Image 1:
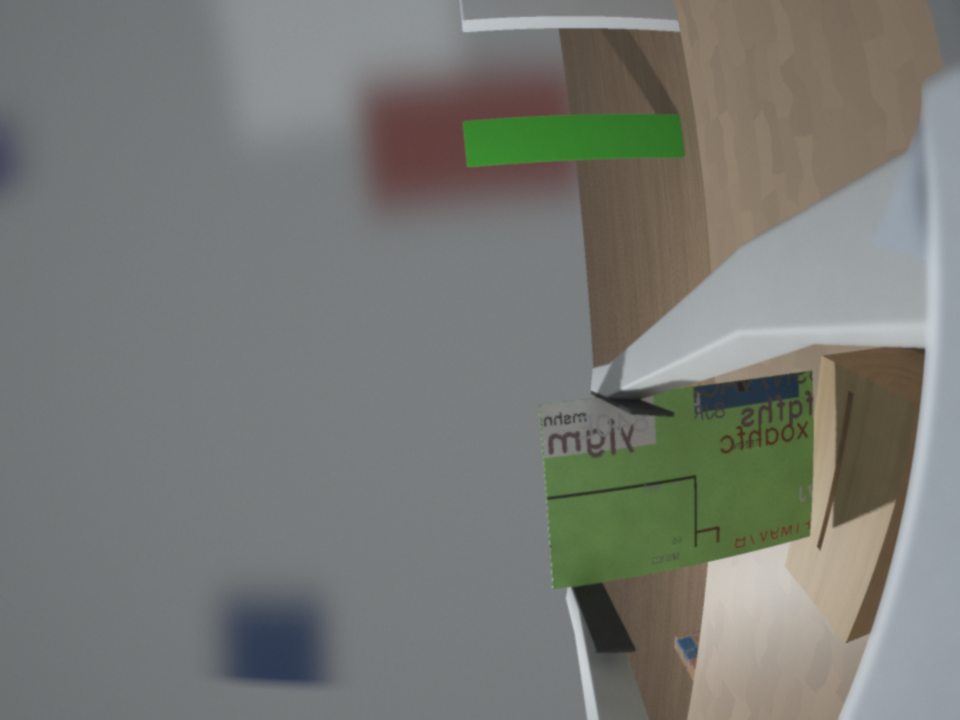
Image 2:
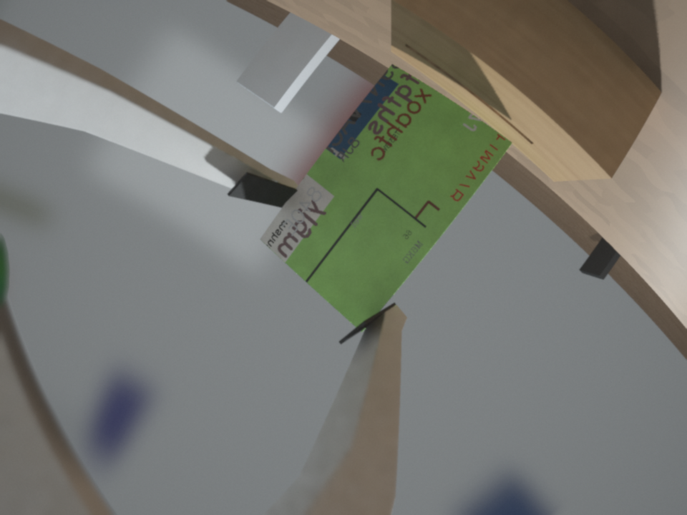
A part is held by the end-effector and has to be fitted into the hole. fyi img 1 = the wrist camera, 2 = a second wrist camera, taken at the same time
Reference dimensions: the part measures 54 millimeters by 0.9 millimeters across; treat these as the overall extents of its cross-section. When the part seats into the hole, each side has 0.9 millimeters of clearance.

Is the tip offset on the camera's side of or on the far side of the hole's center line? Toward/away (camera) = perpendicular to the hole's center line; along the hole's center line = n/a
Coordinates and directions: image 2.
far side

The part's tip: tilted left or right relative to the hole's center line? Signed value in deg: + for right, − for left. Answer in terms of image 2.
0

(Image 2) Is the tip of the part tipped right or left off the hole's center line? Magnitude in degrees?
0 degrees

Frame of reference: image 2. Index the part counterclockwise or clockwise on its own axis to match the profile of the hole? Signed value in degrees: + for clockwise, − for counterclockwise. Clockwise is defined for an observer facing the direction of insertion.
15

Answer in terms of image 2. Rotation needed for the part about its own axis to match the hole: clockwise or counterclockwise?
clockwise
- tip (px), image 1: (813, 456)
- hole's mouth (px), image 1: (835, 476)
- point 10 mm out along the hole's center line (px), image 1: (811, 483)
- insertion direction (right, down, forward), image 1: [1.00, -0.10, 0.02]
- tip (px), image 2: (450, 99)
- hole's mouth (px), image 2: (470, 92)
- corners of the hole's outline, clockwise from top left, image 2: (405, 43), (534, 143), (531, 144), (405, 46)
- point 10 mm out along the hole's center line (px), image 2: (454, 113)
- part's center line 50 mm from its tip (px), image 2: (367, 207)
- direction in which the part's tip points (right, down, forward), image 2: [0.60, -0.78, -0.19]
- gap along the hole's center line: 4.4 mm
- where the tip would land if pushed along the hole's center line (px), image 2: (457, 91)
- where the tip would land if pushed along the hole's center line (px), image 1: (823, 453)
